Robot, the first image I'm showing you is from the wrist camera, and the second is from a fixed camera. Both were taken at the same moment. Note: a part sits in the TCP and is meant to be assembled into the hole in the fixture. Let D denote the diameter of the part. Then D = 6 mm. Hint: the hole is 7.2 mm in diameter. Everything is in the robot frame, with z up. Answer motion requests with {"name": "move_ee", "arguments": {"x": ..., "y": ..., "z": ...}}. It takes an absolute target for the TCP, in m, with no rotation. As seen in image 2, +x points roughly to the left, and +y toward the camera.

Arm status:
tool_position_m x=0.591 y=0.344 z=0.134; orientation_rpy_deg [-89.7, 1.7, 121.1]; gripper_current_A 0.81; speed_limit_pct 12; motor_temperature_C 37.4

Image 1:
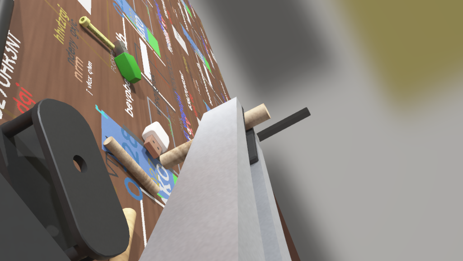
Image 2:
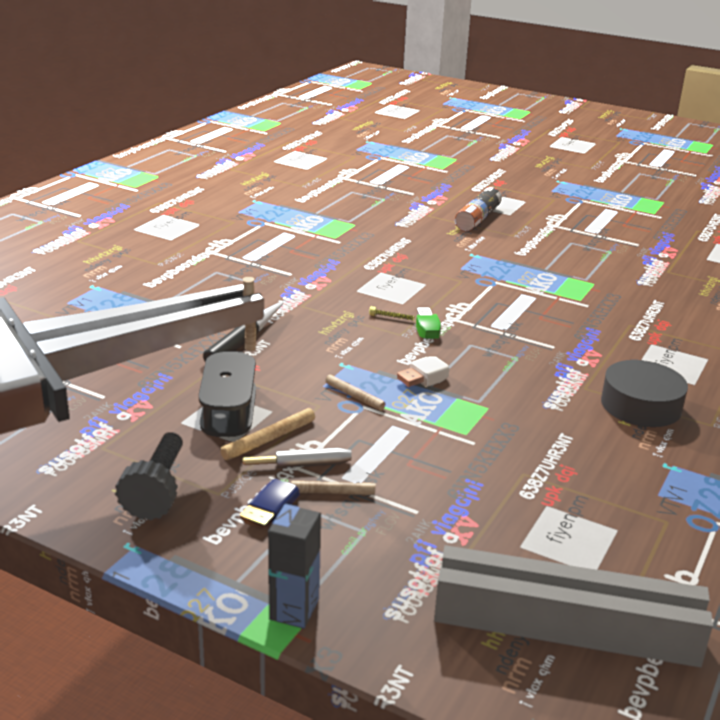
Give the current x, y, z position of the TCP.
x=0.591 y=0.344 z=0.134

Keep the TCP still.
{"name": "move_ee", "arguments": {"x": 0.591, "y": 0.344, "z": 0.134}}
